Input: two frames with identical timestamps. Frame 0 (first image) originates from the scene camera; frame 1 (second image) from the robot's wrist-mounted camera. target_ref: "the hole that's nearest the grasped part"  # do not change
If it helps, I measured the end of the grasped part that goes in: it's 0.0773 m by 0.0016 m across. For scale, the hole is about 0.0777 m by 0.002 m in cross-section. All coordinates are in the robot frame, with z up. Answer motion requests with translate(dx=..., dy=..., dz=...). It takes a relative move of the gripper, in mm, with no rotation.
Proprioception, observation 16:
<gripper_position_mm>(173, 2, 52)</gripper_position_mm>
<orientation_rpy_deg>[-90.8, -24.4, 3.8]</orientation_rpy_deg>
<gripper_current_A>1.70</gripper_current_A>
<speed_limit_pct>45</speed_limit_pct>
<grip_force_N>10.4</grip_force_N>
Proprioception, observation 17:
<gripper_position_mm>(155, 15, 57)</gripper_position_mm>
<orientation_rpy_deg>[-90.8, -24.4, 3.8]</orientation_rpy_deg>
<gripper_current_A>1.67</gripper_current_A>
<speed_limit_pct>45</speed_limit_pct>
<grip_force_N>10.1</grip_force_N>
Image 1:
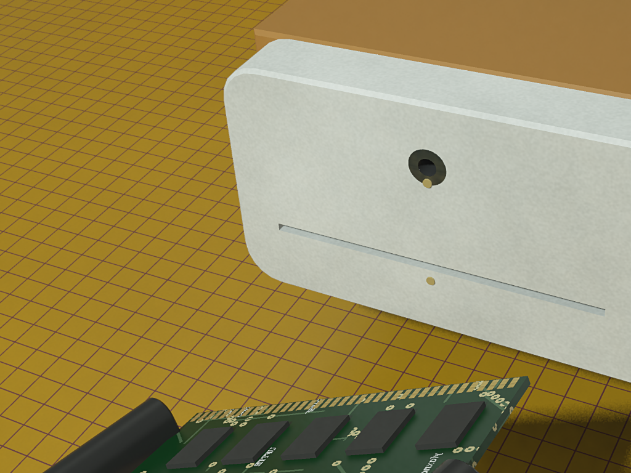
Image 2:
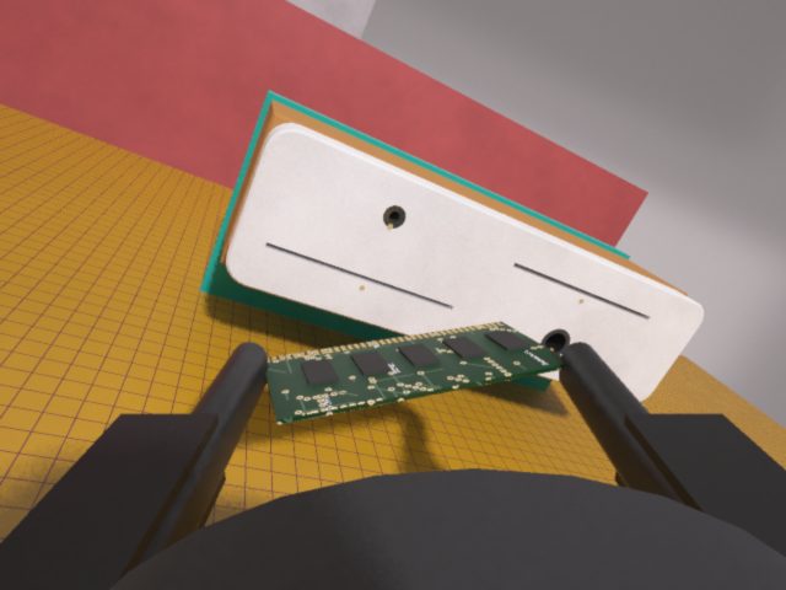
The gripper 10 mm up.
translate(dx=0, dy=0, dz=10)

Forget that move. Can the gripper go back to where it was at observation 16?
translate(dx=18, dy=-13, dz=-5)
